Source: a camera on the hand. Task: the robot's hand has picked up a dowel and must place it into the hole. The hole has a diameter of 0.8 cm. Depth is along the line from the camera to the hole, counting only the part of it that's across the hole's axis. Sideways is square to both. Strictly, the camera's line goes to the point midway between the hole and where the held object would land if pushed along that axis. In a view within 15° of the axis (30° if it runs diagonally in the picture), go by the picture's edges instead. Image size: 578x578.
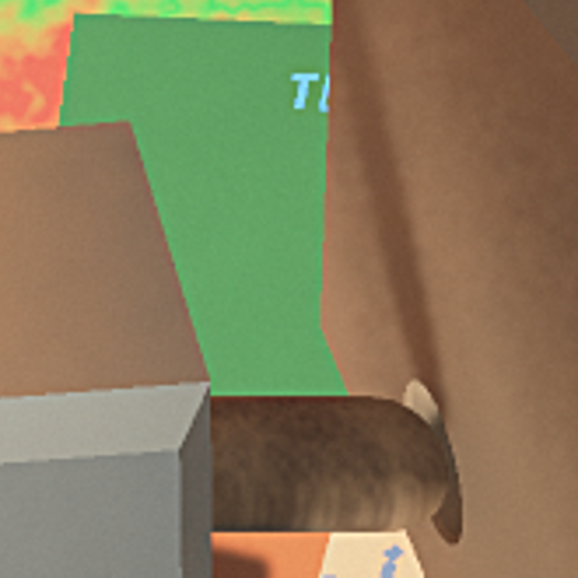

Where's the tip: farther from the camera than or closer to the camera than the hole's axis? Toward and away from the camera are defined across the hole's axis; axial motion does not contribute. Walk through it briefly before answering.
Tip at (442, 463), hole at (432, 460)
Gap along the axis ≈ 0.2 mm
Pushed straight in, it lands at (446, 462)
Its miss has a component of 13.1 px closer to the camera
Scale that way ≈ 5.06 px/mm
Offset = 13.1 / 5.06 = 2.6 mm
Answer: Closer

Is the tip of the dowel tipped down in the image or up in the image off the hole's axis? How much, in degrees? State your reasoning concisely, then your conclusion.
Tip at (442, 463)
10 mm back along its center line: (268, 462)
If it were straight, that would be at (267, 476)
The difference has a component of 13.6 px up in the image
At about 19.75 px/mm, that's 13.6 / 19.75 = 0.7 mm
Its rear end leans asin(0.7 / 10) = 4° that way, so its tip points down in the image
Answer: 4° down

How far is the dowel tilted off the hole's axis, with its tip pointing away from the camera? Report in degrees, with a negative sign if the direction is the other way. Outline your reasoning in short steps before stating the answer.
Tip at (442, 463)
10 mm back along its center line: (268, 462)
If it were straight, that would be at (267, 476)
The difference has a component of 2.2 px closer to the camera
At about 3.29 px/mm, that's 2.2 / 3.29 = 0.7 mm
Its rear end leans asin(0.7 / 10) = 4° that way, so its tip points farther from the camera
Answer: 4
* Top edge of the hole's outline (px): (414, 386)
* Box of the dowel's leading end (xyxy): [431, 432, 454, 494]
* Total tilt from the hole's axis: 6°
